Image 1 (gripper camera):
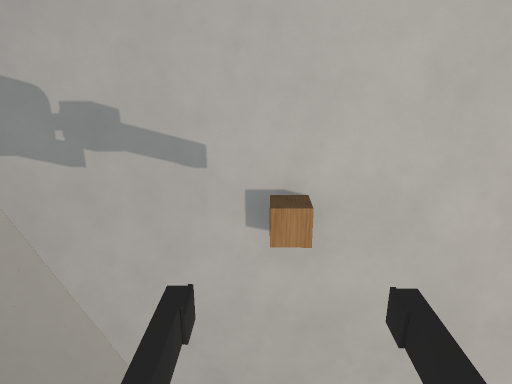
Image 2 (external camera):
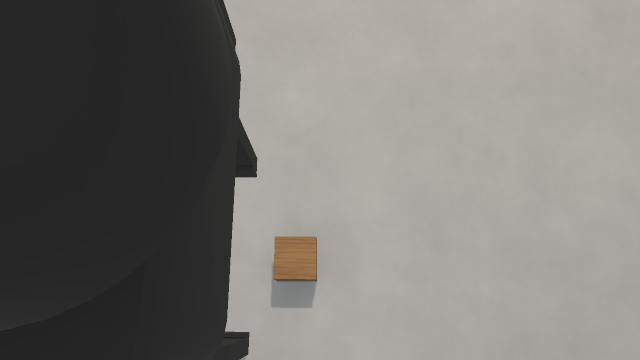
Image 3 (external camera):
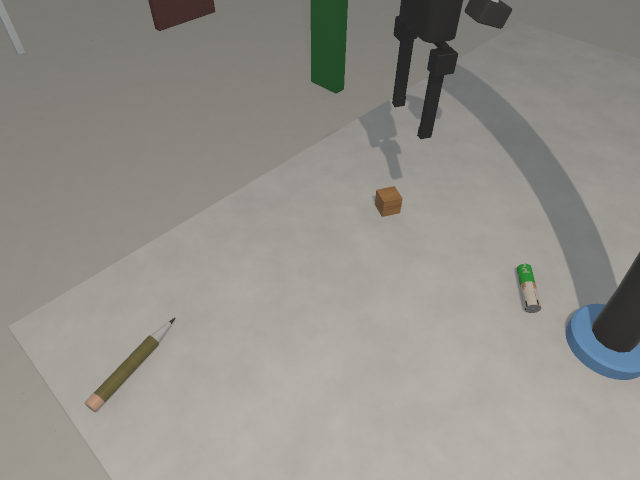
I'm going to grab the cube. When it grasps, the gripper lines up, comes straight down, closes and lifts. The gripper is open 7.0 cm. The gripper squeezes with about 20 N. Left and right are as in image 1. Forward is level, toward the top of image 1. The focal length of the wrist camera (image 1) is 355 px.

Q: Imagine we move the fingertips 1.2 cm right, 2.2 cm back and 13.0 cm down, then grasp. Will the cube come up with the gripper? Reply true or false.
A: true

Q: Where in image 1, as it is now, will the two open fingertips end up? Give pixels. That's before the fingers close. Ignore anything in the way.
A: [245, 221] and [341, 222]

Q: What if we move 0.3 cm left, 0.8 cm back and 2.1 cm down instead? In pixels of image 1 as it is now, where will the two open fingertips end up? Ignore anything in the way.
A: [198, 289] and [362, 291]

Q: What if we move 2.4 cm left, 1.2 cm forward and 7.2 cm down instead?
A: [174, 204] and [302, 205]
